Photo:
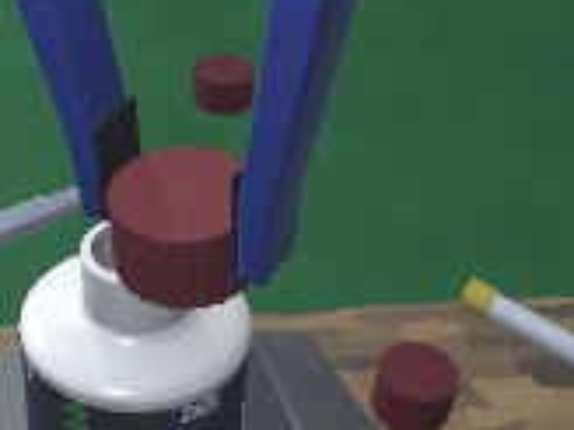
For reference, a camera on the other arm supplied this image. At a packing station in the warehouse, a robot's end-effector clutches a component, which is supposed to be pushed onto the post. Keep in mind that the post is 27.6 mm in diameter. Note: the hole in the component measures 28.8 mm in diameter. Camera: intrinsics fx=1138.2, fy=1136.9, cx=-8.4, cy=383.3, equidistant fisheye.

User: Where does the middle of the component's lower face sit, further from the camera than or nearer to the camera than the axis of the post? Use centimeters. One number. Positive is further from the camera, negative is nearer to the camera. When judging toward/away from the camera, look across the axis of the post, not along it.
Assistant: -0.83
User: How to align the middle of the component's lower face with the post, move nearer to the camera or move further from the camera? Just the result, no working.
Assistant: Further
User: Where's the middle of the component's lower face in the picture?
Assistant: (187, 258)
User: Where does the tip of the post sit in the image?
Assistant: (136, 247)
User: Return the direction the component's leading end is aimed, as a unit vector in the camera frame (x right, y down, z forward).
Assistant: [0.16, 0.66, 0.73]
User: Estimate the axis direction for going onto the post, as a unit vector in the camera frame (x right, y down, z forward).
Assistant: [0.08, 0.70, 0.71]
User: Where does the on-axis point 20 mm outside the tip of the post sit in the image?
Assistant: (137, 181)
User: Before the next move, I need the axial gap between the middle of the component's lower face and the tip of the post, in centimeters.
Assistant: 0.40 cm
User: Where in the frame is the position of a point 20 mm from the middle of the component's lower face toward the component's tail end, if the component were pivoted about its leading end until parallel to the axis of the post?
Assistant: (190, 189)
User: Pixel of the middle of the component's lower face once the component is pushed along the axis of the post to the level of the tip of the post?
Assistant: (186, 271)
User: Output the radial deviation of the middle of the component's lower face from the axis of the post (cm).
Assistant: 1.47 cm
